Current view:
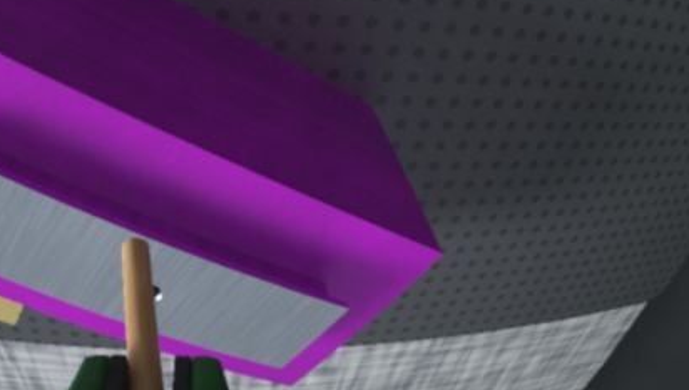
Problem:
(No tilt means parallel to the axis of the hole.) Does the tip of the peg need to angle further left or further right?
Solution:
Further right
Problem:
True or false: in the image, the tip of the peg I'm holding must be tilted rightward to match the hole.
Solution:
True
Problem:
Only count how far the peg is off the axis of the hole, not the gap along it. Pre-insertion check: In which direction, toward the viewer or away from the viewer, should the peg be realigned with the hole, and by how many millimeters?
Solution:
Away from the viewer, 29.4 mm
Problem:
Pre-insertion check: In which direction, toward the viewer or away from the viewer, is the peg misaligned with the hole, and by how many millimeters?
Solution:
Toward the viewer, 29.4 mm
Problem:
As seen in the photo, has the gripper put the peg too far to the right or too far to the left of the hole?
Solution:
It has put it too far to the left.
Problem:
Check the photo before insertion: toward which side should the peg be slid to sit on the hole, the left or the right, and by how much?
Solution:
The right, 2.9 mm
